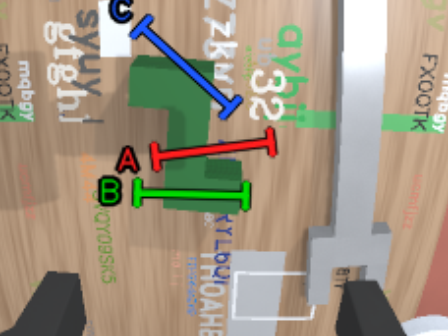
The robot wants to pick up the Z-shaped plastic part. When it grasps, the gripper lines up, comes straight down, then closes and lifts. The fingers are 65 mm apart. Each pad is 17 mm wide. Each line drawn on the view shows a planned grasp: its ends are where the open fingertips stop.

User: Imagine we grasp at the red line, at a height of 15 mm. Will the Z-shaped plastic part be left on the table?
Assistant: No.
